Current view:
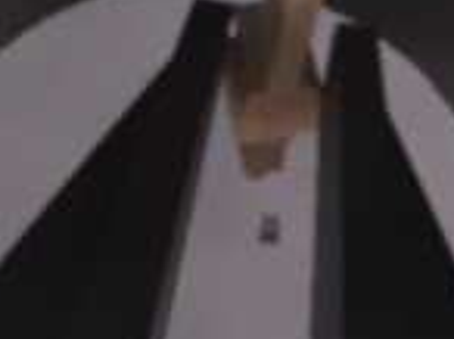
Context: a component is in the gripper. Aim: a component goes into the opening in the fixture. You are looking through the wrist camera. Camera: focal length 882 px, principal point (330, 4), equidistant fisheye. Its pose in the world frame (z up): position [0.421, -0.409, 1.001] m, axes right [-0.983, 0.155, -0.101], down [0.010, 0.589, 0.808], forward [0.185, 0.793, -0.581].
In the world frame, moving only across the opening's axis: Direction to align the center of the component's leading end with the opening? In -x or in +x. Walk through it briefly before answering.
Move right ≈ 4.8 mm, along [-0.95, 0.31, 0.09]
Move away from the camera ≈ -7.4 mm, along [-0.09, 0.03, -1.00]
x: 4.8 × -0.95 + -7.4 × -0.09 = -3.9 mm
=> -x
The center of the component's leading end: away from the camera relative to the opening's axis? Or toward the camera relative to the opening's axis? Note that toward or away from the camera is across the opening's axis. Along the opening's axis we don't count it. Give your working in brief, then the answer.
Leading end at (254, 167), opening at (269, 229)
Gap along the axis ≈ 6.0 mm
Pushed straight in, it lands at (251, 181)
Its miss has a component of 41.1 px away from the camera
Scale that way ≈ 5.57 px/mm
Offset = 41.1 / 5.57 = 7.4 mm
=> away
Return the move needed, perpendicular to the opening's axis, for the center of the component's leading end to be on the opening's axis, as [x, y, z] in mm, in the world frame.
[-3.9, 1.3, 7.8]
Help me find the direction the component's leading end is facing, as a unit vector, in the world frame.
[0.31, 0.95, 0.00]
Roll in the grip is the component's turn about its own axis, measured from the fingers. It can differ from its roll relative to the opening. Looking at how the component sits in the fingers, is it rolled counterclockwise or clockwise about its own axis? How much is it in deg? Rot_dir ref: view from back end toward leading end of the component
Unclear from this view: probably between 11 degrees counterclockwise and 41 degrees counterclockwise. I'd look again from closer, or from another side.
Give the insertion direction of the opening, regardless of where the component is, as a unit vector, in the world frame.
[0.32, 0.95, 0.00]
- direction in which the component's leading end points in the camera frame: [-0.16, 0.56, 0.81]
